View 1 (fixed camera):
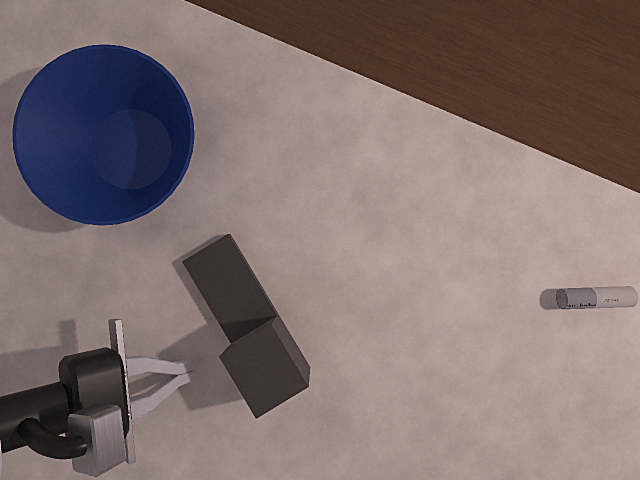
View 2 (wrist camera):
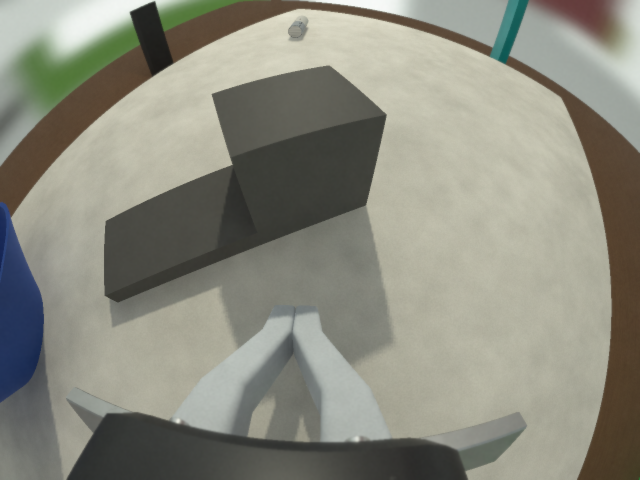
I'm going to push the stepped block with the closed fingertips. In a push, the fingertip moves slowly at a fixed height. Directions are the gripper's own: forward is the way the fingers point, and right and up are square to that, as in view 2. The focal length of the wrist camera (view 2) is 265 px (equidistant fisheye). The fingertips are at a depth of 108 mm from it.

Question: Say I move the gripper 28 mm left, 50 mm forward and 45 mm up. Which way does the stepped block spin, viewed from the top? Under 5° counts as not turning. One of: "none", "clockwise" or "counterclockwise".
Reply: clockwise

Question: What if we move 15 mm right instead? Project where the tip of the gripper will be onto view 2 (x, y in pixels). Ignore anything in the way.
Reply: [331, 320]

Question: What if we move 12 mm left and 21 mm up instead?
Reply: [264, 274]

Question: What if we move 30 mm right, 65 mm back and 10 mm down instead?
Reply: [391, 477]
